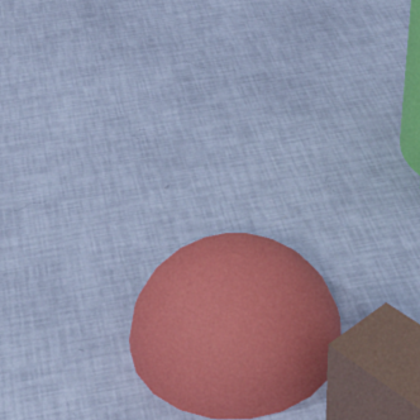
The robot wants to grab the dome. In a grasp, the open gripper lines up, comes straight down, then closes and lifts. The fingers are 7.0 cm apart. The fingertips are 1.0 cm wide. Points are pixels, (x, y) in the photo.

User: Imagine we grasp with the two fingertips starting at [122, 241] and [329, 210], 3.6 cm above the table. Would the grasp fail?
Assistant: Yes
